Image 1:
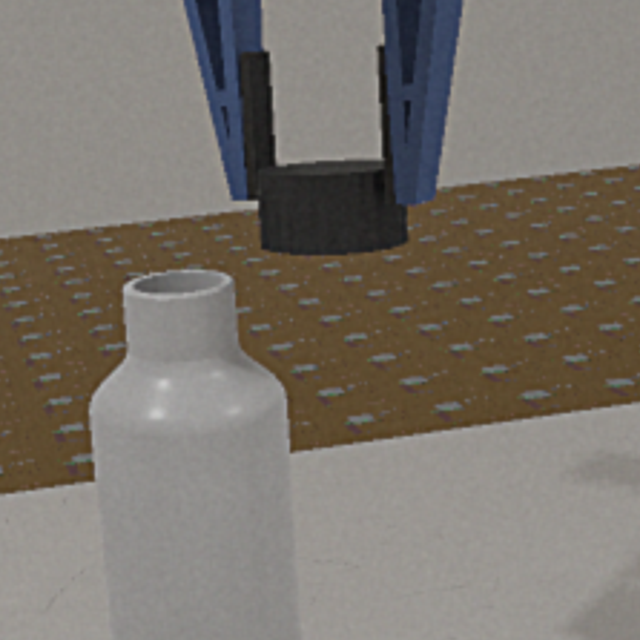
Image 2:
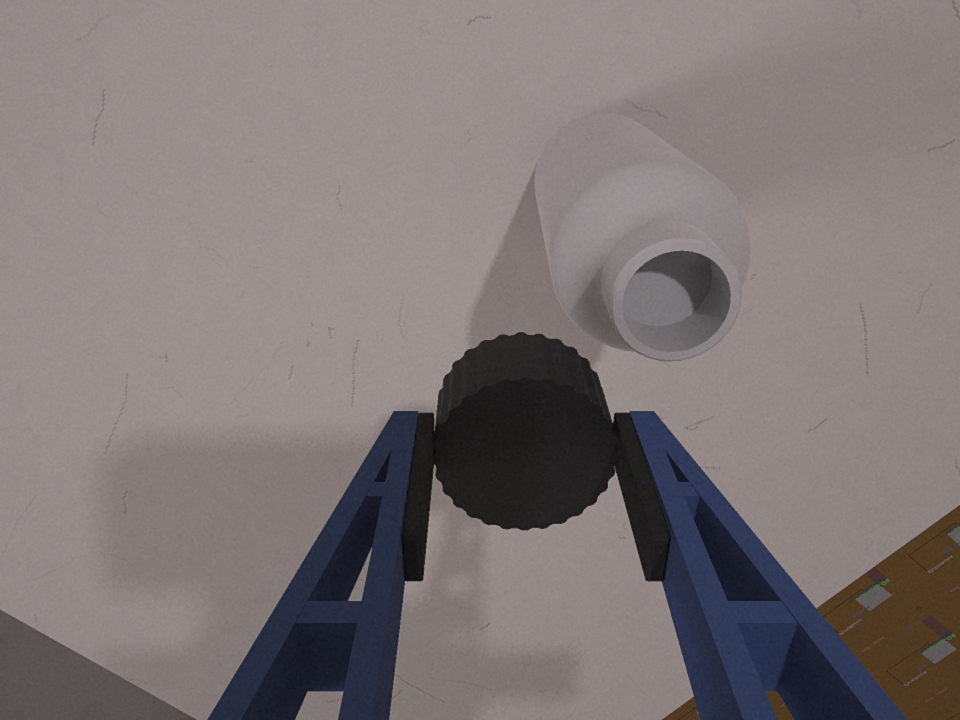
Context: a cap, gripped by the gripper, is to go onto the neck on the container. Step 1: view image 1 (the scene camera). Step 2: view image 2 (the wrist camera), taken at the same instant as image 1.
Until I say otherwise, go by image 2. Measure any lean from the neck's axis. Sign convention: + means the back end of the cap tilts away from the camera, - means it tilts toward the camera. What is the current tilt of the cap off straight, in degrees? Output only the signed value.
+3.8
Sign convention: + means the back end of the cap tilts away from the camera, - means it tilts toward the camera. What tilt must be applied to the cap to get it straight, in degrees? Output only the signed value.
-3.8
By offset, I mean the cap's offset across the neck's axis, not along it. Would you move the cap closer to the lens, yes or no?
Yes
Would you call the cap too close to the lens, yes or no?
No
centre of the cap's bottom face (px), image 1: (334,243)
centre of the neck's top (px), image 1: (177,282)
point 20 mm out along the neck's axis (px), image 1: (169,183)
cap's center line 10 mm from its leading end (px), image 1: (331,192)
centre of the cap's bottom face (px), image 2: (520,407)
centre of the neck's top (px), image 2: (676,302)
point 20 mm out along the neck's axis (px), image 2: (706,350)
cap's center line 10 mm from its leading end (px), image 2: (523,440)
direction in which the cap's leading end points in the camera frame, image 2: [0.00, -0.47, 0.88]
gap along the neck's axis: 6.0 mm
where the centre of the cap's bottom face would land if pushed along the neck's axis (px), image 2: (519,391)
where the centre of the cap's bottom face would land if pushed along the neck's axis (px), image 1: (335,274)
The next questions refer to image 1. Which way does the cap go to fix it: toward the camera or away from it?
Away from the camera, 1.0 mm.
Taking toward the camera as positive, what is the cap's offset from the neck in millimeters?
1.0 mm
